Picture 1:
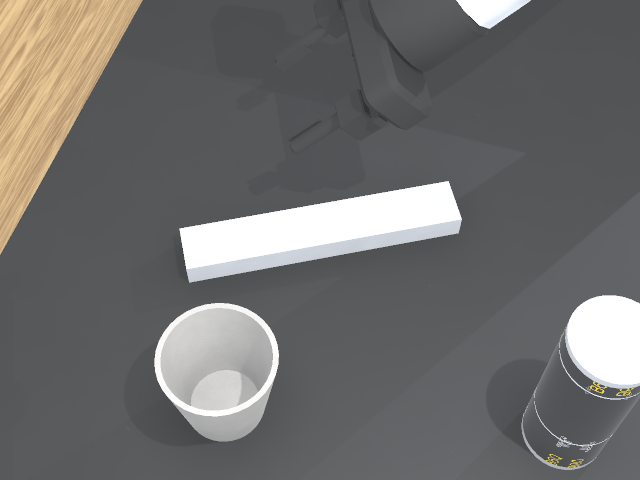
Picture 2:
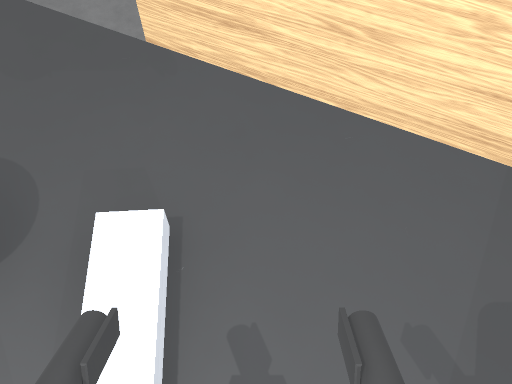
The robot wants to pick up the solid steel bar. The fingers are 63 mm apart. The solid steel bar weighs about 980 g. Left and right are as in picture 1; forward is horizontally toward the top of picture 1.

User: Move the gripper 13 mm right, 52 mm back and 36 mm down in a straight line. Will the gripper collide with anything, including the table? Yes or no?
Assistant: No
